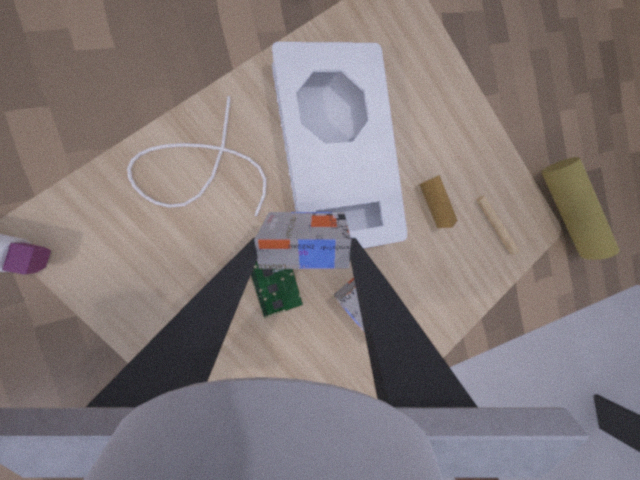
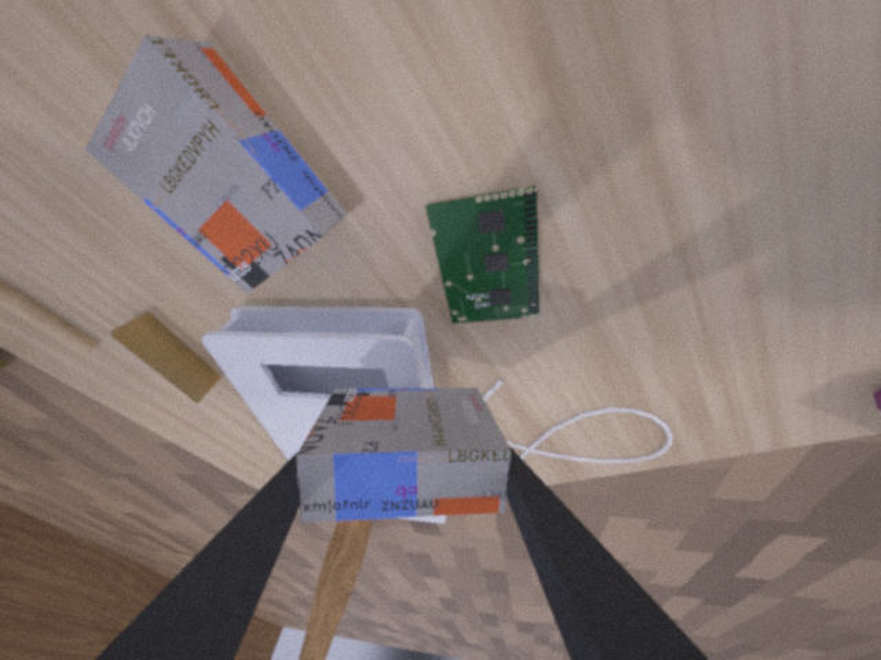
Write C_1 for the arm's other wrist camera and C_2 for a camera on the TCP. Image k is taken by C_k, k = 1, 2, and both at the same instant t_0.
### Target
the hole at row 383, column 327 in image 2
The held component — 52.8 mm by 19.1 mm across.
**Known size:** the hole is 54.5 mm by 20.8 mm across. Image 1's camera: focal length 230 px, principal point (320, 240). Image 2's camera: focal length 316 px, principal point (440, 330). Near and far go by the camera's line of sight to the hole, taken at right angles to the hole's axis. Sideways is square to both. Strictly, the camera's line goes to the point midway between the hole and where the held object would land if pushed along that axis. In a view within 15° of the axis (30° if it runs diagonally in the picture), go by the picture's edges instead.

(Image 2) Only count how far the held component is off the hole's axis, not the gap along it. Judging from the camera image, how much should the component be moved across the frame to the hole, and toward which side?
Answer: 33.7 mm toward the left
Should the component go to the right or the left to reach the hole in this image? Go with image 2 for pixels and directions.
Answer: The left
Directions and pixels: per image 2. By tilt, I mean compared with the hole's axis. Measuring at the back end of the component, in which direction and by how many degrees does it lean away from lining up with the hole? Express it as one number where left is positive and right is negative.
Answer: -2°
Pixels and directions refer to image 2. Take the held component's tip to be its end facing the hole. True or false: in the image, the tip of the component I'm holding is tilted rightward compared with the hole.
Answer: False
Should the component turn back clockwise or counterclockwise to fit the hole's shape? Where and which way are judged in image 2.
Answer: counterclockwise
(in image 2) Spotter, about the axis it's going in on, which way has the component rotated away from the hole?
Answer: Clockwise
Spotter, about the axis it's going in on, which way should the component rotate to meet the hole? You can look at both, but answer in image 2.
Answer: Counterclockwise
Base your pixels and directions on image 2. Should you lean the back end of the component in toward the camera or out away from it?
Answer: away
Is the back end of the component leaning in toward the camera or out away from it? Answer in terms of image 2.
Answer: toward
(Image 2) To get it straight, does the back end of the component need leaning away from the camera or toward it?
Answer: Away from the camera
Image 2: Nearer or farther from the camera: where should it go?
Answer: farther
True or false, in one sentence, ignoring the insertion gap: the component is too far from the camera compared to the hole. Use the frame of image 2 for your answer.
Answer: False, it is not too far from the camera.
